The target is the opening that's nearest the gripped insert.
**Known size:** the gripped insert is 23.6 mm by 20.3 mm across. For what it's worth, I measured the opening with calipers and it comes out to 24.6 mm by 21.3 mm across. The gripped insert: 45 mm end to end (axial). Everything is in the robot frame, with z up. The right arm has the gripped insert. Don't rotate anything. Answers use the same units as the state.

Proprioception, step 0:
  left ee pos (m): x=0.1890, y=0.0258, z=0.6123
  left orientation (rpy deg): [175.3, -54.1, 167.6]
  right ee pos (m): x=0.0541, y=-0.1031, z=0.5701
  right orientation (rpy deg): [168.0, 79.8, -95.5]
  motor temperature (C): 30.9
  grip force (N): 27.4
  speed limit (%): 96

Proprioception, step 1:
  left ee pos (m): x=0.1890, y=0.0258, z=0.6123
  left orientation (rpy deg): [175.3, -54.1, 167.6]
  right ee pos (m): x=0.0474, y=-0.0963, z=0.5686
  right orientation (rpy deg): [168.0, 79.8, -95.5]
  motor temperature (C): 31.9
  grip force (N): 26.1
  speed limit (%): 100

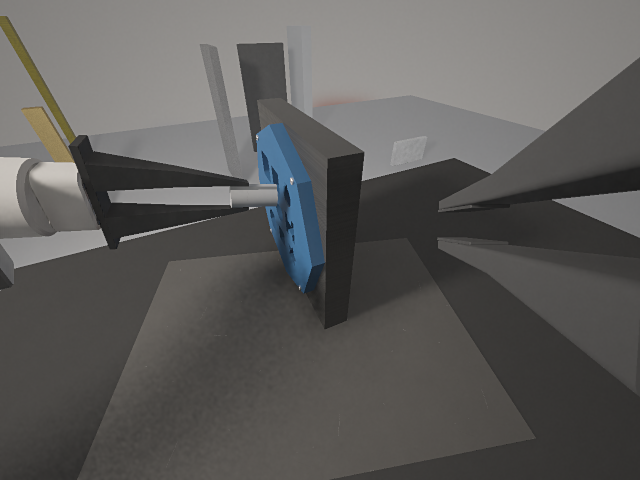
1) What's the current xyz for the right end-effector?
x=0.0474, y=-0.0963, z=0.5686
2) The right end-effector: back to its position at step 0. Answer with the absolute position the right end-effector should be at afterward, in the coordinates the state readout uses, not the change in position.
x=0.0541, y=-0.1031, z=0.5701
